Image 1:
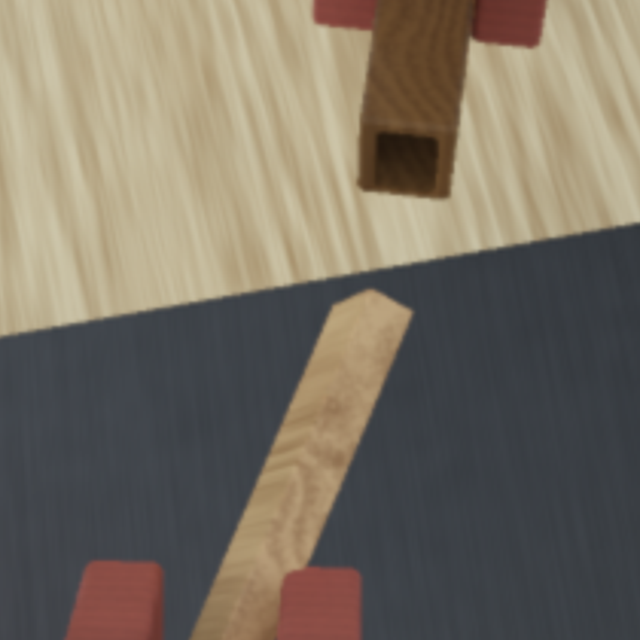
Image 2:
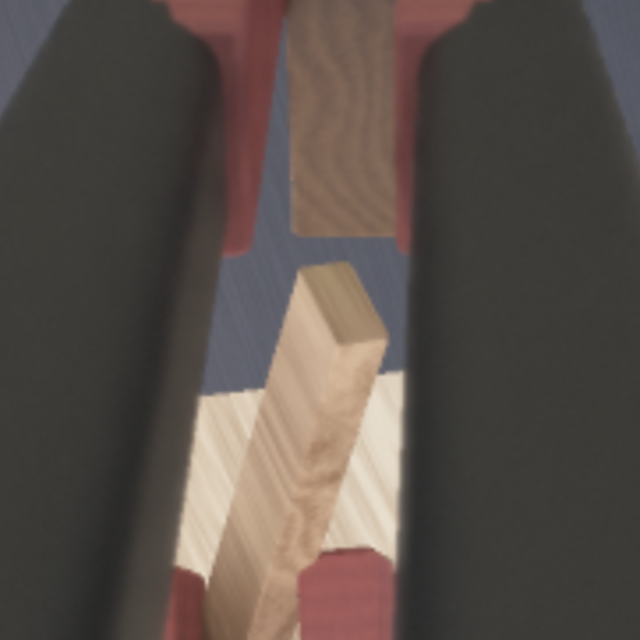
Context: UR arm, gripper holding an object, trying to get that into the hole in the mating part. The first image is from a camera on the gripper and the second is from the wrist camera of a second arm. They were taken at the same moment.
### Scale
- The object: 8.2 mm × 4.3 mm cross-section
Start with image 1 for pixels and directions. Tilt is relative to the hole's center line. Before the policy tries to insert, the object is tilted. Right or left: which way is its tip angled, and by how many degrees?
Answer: Right, 14 degrees
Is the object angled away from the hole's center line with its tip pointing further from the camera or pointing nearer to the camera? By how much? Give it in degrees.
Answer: Nearer, 6°
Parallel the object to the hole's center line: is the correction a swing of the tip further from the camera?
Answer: Yes
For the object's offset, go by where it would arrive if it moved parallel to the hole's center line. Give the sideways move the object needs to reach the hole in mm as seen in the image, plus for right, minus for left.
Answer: +1 mm
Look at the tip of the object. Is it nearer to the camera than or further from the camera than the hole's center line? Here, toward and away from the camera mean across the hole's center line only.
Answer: Further
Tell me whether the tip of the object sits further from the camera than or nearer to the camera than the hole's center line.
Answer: Further
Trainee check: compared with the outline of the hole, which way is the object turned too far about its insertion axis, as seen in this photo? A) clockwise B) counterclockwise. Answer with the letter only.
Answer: A
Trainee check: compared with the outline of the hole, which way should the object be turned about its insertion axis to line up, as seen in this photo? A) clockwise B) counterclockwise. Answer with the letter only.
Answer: B
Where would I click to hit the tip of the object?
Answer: [372, 309]
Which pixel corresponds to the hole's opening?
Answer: [405, 162]
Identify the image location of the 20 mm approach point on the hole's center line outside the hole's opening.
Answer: [376, 372]
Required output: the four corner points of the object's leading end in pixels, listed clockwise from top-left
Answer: [331, 306], [370, 288], [413, 312], [373, 329]
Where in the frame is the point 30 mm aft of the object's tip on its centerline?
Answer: [236, 629]
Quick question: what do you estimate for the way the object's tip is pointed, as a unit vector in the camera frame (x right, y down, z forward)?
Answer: [0.38, -0.88, 0.27]
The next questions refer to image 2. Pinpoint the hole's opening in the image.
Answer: [355, 189]
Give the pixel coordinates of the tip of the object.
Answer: [343, 302]
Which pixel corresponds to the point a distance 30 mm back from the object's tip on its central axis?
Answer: [260, 576]
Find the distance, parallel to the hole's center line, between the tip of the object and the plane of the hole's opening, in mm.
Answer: 13 mm
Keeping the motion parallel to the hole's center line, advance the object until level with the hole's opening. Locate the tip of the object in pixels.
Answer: [340, 161]
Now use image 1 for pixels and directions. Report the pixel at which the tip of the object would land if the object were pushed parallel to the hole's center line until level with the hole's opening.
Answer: [390, 181]
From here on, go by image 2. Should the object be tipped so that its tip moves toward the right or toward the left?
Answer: Its tip should move toward the left.
